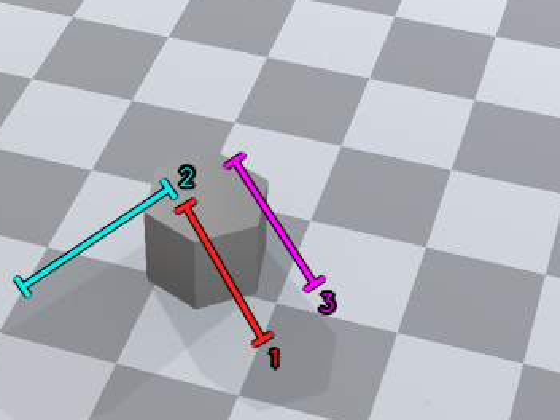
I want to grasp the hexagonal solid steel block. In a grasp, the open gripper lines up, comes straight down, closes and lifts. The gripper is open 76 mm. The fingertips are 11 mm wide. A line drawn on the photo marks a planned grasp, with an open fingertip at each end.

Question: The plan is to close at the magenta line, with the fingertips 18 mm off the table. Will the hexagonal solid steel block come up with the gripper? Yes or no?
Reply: No
